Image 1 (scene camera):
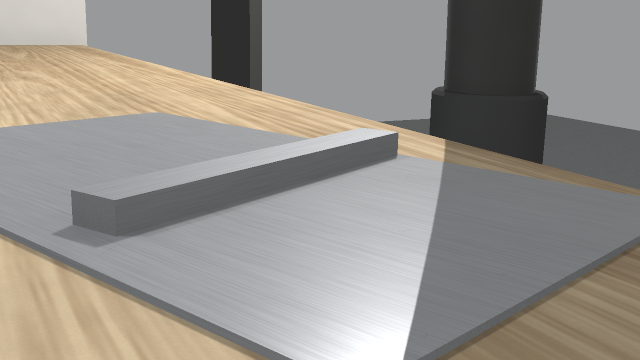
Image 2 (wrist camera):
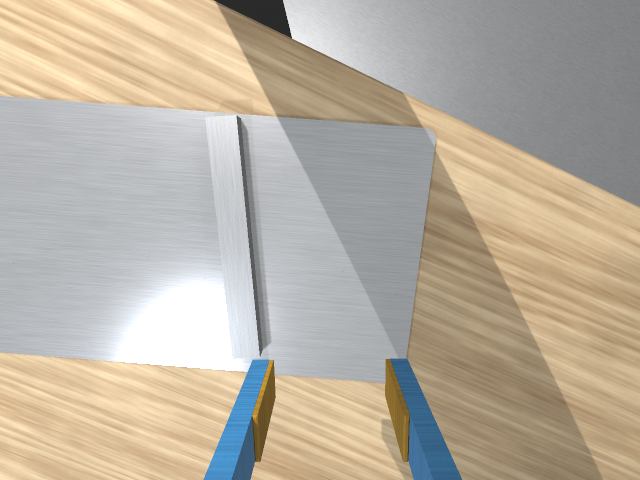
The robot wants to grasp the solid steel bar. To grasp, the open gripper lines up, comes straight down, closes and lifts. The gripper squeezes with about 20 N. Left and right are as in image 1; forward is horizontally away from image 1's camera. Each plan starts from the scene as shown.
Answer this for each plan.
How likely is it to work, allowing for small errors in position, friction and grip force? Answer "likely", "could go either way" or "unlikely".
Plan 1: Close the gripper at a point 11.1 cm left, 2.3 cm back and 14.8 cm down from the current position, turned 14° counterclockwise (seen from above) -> unlikely
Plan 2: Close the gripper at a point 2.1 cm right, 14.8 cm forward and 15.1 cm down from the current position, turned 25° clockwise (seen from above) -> unlikely
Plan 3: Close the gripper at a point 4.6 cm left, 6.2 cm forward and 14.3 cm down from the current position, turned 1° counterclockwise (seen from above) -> could go either way
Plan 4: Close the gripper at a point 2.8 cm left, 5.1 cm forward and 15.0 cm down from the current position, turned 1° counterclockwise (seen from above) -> unlikely
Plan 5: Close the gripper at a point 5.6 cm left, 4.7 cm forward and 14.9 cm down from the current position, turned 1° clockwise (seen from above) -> likely
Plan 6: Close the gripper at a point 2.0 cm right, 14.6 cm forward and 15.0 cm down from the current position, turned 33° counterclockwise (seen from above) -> unlikely
